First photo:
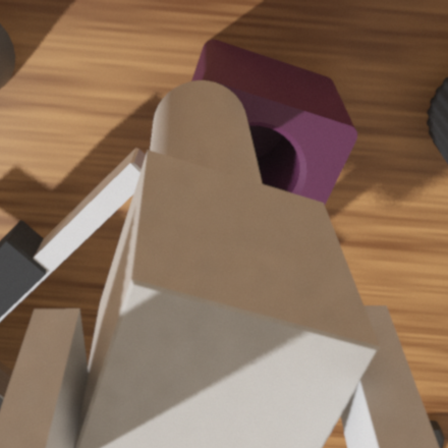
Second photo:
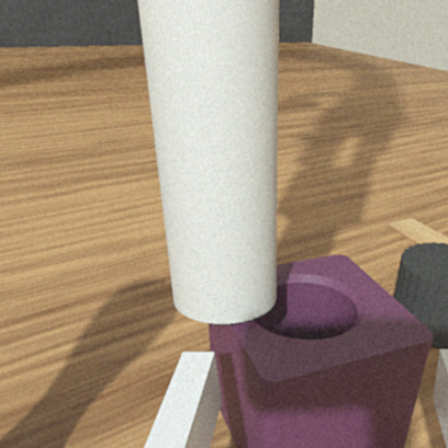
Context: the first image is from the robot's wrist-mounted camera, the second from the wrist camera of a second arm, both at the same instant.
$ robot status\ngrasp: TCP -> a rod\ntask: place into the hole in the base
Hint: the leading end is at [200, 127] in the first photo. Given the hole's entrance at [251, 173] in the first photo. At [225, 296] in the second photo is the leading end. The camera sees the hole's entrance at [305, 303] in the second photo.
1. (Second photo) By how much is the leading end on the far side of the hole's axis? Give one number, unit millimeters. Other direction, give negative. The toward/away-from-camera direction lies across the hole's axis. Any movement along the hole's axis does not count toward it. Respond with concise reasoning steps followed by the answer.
The second photo: leading end at [225, 296], hole at [305, 303]
The first photo: leading end at [200, 127], hole at [251, 173]
Let g be the gap along the axis, d the offset away from the second photo's camera, and s the offset to the right in the second photo
s ≈ -23.8 mm
In the second photo it looks 0.4 mm out along the axis: 0.84 g + 0.54 d + 0.05 s = 0.4
In the first photo it looks -16.9 mm out along the axis: 0.43 g - 0.59 d + 0.69 s = -16.9
Solving: g = 0.9 mm, d = 1.5 mm
Final answer: 1.5

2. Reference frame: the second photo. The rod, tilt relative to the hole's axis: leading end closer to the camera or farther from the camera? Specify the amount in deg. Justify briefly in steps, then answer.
If it were straight, the rod would be seen about 58° from end-on
It's seen about 61° from end-on
Its back end leans 61 - 58 = 3° farther from the camera, so its leading end points closer to the camera
Final answer: closer, 3 degrees
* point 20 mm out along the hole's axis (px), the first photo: [255, 202]
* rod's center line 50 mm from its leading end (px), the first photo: [203, 192]
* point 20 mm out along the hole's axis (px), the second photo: [309, 243]
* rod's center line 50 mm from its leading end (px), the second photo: [216, 117]
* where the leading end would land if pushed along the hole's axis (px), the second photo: [225, 299]
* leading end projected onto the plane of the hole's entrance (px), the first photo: [200, 126]

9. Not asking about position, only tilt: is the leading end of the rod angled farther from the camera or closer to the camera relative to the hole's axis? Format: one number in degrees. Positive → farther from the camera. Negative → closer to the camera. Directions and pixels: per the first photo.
3

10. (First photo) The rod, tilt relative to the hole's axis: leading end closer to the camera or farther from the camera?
farther
